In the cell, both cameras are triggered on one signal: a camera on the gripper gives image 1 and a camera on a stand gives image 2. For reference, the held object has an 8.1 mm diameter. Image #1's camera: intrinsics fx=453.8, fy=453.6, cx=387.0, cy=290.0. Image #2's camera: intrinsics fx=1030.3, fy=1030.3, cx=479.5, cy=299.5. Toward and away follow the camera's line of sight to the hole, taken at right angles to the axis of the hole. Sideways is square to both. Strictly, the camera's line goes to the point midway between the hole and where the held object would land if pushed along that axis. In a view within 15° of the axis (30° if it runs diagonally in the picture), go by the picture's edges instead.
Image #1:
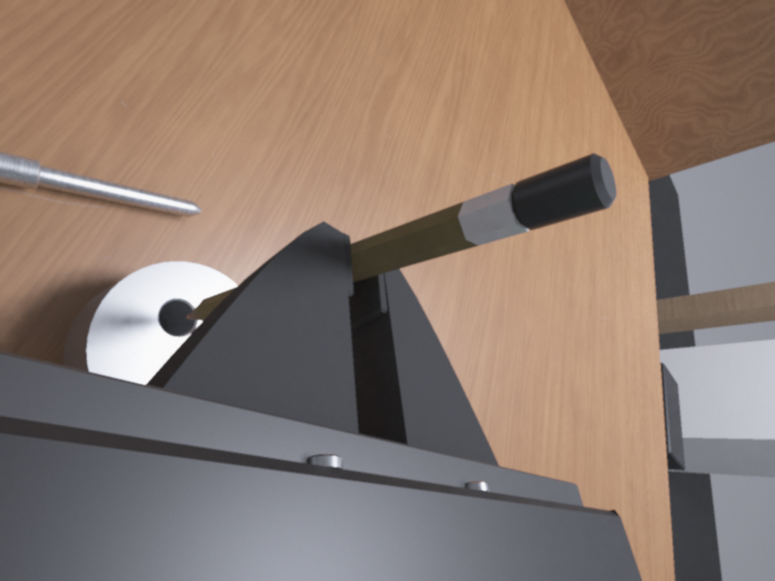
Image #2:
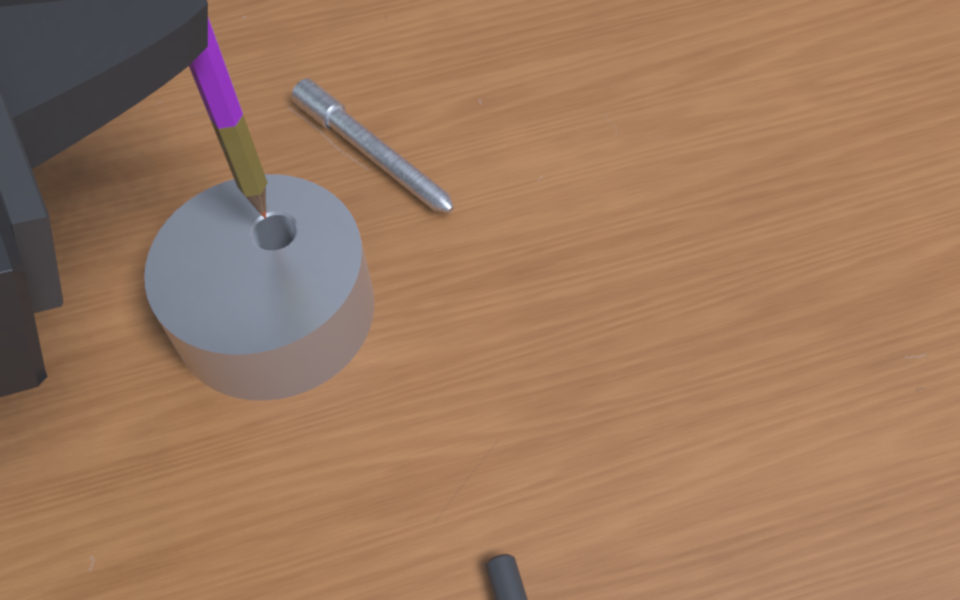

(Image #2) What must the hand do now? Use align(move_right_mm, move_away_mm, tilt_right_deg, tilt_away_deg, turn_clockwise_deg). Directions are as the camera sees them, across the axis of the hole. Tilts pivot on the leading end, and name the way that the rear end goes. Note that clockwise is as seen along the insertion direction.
align(1.1, 0.4, 0, 0, 0)
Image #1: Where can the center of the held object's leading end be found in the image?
(187, 317)
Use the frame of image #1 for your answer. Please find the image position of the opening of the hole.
(178, 317)
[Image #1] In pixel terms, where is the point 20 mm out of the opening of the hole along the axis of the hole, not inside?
(205, 308)
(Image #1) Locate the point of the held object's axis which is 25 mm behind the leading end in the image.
(224, 305)
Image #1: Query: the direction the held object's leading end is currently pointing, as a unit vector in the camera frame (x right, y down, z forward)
[-0.73, 0.18, 0.66]
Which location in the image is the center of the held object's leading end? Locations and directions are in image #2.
(264, 217)
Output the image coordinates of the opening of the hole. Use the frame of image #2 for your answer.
(274, 231)
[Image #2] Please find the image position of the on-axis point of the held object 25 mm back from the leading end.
(242, 159)
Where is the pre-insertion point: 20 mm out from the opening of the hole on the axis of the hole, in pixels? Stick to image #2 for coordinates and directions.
(258, 187)
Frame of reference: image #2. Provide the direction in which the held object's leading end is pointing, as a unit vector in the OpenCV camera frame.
[0.05, 0.53, 0.85]
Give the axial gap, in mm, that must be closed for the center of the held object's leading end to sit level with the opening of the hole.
7.5 mm
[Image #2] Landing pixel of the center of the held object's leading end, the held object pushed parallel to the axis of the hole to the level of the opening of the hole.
(270, 233)
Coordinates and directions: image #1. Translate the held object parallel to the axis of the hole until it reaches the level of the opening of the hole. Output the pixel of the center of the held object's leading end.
(178, 320)
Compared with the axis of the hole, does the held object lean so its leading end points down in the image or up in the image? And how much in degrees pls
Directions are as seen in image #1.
0 deg
